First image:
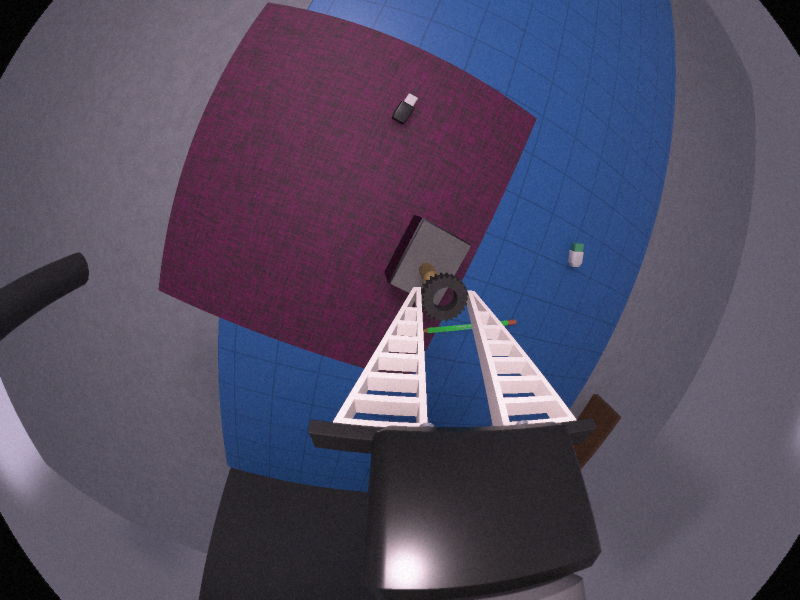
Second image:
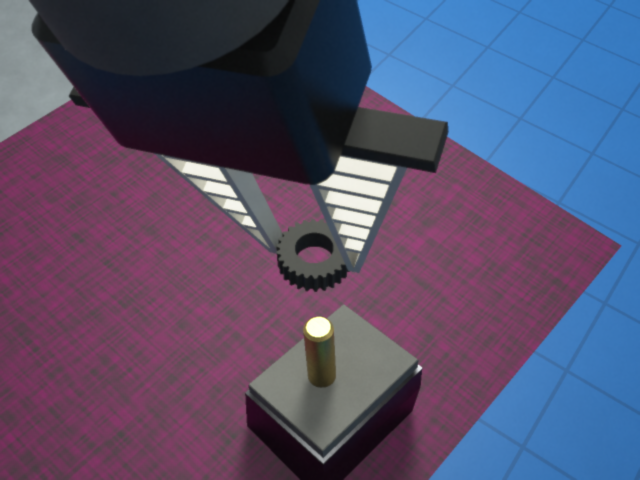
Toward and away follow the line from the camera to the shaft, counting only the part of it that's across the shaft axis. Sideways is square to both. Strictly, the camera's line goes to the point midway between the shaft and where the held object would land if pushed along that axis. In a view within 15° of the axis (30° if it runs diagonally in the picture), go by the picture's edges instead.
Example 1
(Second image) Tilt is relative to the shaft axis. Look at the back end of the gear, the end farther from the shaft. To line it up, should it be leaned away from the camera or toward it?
Away
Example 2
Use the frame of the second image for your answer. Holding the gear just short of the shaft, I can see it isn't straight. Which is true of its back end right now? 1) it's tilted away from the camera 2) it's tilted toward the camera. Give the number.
2
